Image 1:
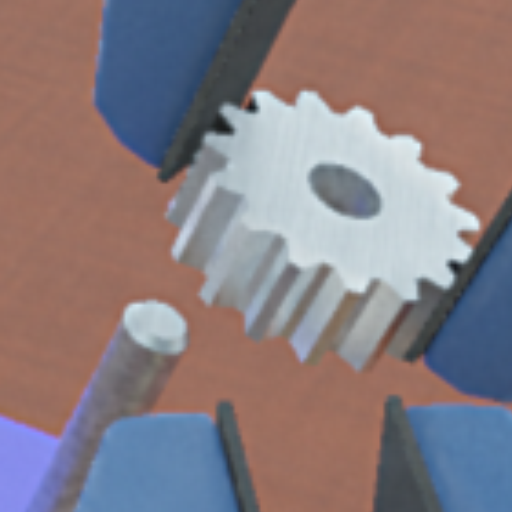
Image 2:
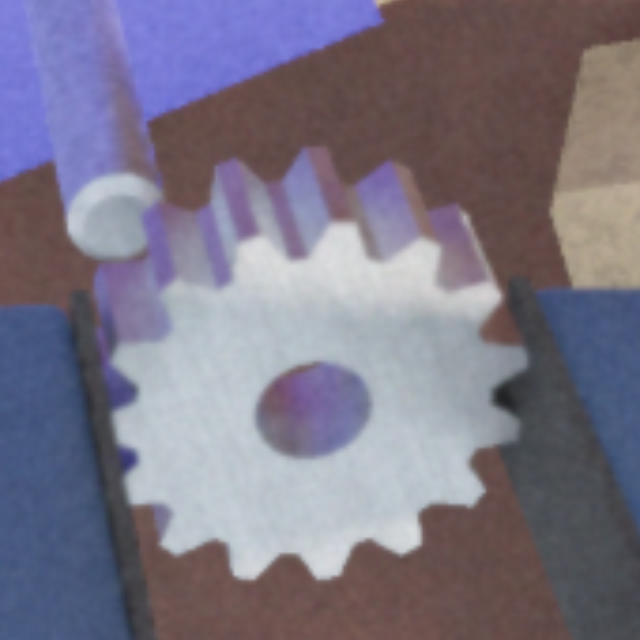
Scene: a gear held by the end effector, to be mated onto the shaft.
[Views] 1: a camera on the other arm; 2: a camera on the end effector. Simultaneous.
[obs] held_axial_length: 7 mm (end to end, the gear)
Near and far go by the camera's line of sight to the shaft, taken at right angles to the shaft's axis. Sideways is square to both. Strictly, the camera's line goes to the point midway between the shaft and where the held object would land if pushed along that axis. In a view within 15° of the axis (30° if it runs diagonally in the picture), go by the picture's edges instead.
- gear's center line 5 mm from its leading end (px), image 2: (305, 384)
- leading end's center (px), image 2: (287, 329)
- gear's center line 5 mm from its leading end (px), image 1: (331, 214)
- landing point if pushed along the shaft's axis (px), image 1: (239, 373)
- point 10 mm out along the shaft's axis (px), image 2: (141, 326)
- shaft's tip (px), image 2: (119, 225)
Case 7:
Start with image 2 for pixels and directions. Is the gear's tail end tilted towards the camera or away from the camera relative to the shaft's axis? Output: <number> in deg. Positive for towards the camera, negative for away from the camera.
-1
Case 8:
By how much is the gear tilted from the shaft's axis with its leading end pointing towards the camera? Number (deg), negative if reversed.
1
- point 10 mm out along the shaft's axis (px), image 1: (211, 224)
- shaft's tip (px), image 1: (161, 320)
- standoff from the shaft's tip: 11.5 mm
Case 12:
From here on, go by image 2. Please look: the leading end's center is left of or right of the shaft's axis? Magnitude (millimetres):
right, 7.1 mm
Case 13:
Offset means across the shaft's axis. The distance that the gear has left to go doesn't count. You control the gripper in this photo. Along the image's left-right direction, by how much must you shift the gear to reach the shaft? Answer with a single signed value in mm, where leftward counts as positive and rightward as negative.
+7.1 mm
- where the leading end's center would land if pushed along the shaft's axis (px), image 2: (253, 214)
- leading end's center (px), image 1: (301, 264)
